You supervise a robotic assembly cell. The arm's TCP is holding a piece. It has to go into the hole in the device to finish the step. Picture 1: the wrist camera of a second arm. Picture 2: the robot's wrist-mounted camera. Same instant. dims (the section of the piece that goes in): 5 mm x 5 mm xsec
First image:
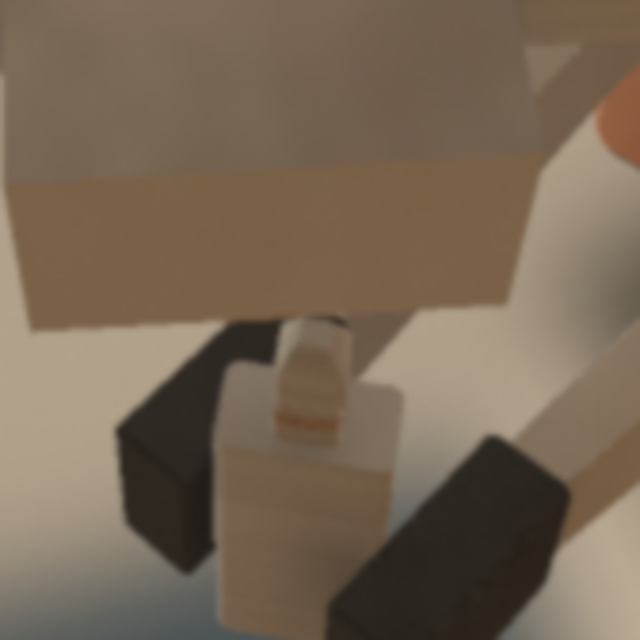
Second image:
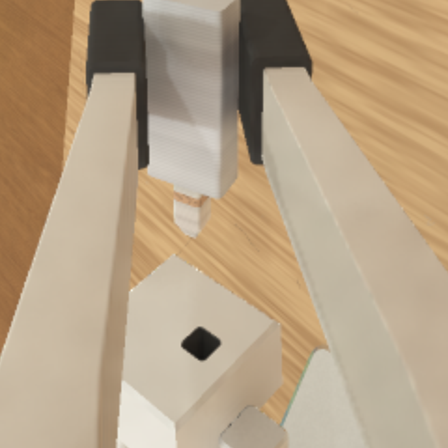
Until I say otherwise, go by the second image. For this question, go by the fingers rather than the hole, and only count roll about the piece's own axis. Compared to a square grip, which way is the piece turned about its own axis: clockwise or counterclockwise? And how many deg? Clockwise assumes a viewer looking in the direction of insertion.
clockwise, 32 deg

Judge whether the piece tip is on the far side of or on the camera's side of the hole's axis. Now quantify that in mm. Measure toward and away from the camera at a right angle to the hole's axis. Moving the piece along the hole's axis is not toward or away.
far side, 1.2 mm

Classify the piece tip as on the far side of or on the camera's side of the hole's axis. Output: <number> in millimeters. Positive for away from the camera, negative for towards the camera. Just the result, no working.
1.2

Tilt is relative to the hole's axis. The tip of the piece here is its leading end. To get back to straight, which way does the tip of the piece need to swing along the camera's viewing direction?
Away from the camera

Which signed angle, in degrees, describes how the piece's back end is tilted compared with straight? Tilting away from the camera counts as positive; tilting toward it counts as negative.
+3°

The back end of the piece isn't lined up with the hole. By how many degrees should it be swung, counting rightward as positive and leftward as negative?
-3°

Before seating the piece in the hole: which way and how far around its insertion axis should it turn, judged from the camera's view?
clockwise 14°

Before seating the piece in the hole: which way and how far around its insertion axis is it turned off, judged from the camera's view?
counterclockwise 14°
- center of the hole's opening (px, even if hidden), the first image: [342, 125]
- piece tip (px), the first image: [314, 332]
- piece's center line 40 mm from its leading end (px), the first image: [299, 582]
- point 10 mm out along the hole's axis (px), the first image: [334, 214]
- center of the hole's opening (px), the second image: [201, 343]
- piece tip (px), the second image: [192, 232]
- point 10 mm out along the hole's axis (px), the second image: [197, 301]
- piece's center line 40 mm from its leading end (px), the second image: [190, 17]
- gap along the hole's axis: 24.2 mm
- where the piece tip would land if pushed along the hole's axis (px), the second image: [200, 338]
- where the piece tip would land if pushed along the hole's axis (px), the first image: [329, 138]

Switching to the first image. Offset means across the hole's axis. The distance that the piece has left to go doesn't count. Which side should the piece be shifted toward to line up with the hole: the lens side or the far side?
the far side

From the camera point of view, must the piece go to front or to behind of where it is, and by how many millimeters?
To behind, 1.0 mm
